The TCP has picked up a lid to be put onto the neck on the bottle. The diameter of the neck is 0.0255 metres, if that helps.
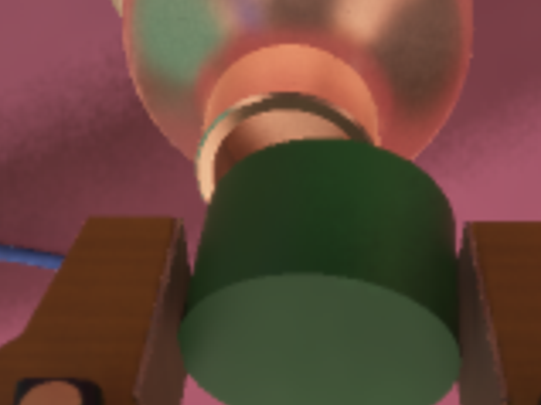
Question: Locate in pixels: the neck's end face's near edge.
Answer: (289, 97)
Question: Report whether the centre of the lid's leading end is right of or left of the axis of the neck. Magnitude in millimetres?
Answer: right, 5.7 mm
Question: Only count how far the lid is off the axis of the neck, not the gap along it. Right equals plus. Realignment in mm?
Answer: -5.7 mm
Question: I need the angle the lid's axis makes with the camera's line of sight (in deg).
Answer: 47°
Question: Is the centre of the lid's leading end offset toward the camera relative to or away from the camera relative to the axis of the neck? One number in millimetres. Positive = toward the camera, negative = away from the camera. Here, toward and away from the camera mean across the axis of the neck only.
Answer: 2.5
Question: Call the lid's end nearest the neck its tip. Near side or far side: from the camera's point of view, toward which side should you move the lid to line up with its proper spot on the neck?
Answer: Far side
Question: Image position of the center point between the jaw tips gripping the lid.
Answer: (323, 272)
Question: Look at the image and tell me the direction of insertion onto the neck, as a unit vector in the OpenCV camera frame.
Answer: [0.01, -0.69, 0.72]
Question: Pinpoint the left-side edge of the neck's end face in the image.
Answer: (199, 175)
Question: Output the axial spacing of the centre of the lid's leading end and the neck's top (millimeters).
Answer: 14.8 mm
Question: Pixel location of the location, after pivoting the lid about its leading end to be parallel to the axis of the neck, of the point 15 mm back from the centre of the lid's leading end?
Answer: (330, 319)
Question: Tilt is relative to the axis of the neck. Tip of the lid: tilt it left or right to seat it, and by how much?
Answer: Left by 3°
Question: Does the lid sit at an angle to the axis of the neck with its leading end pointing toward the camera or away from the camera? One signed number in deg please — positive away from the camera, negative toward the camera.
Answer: -10
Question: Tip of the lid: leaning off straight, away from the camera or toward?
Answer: Toward
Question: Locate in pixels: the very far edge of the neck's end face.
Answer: (287, 248)
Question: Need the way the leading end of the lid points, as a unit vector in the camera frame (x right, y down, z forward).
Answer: [0.07, -0.80, 0.59]
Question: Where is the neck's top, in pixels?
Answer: (288, 179)
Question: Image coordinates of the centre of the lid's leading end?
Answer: (330, 232)
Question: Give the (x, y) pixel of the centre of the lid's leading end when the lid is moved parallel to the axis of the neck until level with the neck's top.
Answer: (330, 165)
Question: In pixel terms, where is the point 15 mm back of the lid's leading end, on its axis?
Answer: (320, 333)
